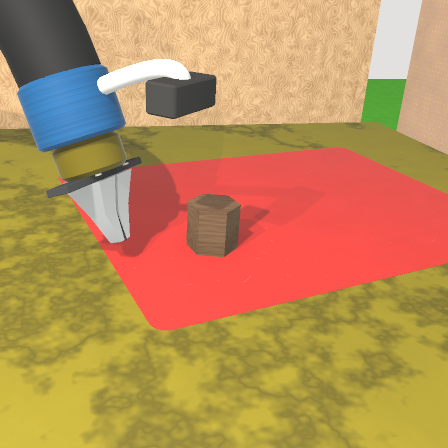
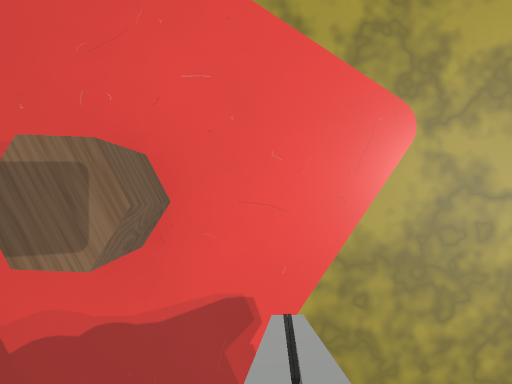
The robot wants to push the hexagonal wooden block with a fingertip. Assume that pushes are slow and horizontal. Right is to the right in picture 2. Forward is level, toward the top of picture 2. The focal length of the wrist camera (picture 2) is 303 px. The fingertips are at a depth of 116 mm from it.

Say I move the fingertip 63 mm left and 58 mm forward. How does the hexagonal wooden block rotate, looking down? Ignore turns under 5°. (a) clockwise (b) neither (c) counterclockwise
c
